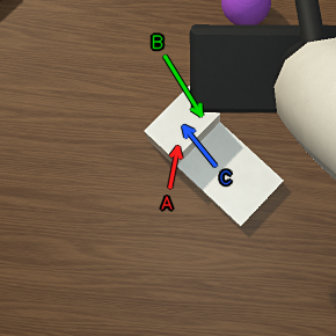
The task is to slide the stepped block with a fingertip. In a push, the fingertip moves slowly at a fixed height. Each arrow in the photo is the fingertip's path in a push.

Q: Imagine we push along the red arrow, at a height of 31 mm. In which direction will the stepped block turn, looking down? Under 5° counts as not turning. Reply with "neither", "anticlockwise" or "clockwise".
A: clockwise
